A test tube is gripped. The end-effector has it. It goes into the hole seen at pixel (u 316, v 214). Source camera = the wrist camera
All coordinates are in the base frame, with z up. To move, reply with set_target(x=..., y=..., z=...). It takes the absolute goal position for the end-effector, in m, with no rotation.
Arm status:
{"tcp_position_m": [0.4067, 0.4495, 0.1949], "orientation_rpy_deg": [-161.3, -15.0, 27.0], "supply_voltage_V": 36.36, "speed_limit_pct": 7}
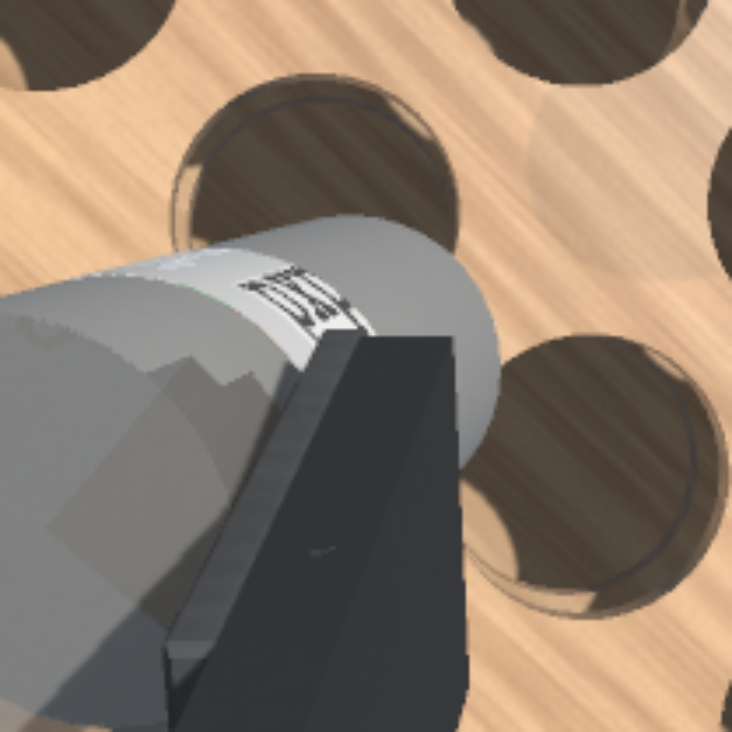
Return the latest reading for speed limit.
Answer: 7%
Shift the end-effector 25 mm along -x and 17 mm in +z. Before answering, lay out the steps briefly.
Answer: Now at [0.4067, 0.4495, 0.1949]
Move by [-0.0250, 0.0000, 0.0170]
x: 0.4067 - 0.0250 = 0.3817
y: 0.4495 + 0.0000 = 0.4495
z: 0.1949 + 0.0170 = 0.2119
=> set_target(x=0.3817, y=0.4495, z=0.2119)
